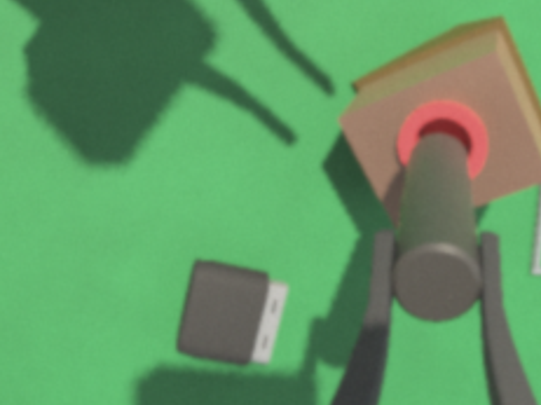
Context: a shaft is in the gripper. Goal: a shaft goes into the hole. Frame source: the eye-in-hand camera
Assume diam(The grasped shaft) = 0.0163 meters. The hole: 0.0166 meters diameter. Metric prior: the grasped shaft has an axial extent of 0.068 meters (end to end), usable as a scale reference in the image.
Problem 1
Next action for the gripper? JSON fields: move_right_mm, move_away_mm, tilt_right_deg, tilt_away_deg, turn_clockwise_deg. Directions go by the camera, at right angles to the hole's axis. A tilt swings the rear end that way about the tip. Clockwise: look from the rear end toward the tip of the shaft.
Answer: {"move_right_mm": 0.0, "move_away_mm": 0.1, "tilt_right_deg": -5, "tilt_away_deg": 4, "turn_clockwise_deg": 0}
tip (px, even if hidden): (438, 161)
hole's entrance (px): (442, 147)
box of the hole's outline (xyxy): [413, 119, 471, 173]
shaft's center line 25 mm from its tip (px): (437, 195)
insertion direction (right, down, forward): [0.13, -0.52, 0.84]
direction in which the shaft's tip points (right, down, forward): [0.03, -0.49, 0.87]
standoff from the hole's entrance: 12 mm
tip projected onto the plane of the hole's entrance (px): (442, 146)
